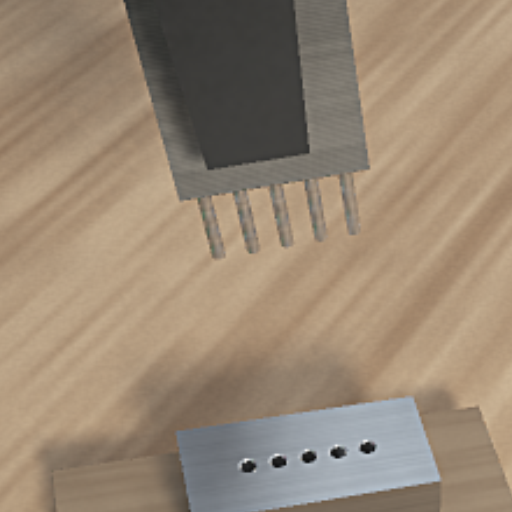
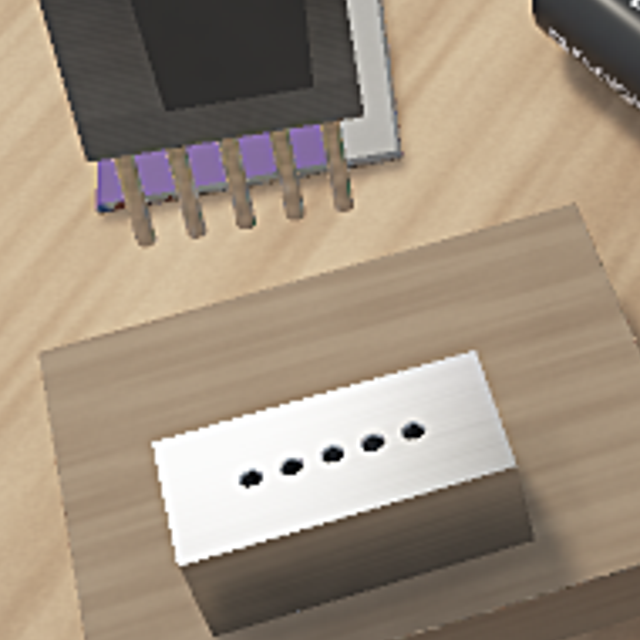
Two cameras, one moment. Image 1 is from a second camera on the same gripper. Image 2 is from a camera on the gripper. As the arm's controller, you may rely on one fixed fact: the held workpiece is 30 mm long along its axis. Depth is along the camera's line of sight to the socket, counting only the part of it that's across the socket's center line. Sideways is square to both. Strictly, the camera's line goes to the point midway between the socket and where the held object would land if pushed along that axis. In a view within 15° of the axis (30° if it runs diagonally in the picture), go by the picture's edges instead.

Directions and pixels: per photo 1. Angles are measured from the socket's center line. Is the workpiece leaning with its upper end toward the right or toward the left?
Its upper end is leaning toward the left.
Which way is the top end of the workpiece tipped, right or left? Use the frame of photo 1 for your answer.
It's tipped left.
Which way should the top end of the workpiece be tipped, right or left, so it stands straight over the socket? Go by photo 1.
It should be tipped right.
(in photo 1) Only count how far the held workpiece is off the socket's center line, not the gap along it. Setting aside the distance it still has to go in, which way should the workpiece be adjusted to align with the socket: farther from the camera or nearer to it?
Nearer
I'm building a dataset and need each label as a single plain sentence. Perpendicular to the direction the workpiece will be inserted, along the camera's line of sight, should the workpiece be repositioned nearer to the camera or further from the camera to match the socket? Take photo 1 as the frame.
It should be repositioned nearer to the camera.
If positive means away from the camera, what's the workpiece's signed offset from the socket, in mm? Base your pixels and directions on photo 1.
+4 mm
